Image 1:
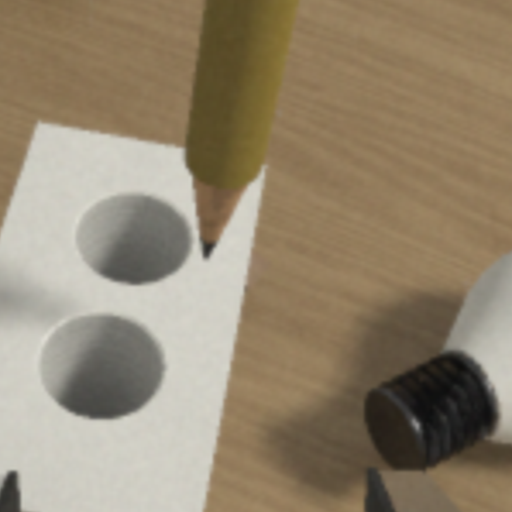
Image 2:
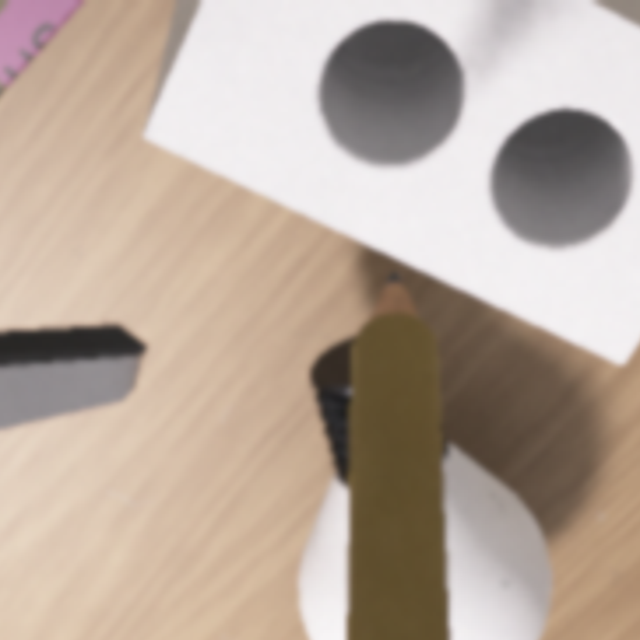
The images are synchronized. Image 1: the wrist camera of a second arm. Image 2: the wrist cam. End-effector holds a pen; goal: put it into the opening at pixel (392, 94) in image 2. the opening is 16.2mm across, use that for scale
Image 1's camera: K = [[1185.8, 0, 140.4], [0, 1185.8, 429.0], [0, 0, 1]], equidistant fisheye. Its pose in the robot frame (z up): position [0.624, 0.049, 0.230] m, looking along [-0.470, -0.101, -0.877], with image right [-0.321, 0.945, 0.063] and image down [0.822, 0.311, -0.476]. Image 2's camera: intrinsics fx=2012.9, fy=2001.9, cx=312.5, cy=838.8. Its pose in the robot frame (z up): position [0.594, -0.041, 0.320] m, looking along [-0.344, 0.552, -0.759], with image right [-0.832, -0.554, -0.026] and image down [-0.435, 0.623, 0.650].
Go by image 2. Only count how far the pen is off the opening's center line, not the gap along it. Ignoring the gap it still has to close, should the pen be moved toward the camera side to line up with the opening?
Yes
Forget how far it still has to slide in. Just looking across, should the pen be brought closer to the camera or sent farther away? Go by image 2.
closer
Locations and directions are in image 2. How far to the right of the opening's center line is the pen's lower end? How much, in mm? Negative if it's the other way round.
0.1
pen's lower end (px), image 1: x=205, y=256
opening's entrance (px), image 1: x=100, y=363
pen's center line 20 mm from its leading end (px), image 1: x=226, y=144
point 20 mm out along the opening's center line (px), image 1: x=106, y=273
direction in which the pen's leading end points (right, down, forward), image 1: [-0.06, 0.48, 0.88]
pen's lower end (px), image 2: x=394, y=275
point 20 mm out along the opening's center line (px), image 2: x=392, y=166
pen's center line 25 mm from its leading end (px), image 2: x=395, y=387
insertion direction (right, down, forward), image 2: [0.03, -0.65, 0.76]
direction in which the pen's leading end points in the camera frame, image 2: [0.03, -0.65, 0.76]
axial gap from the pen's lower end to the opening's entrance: 19.2 mm
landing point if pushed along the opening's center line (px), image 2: x=393, y=202
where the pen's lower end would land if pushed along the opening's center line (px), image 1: x=190, y=343
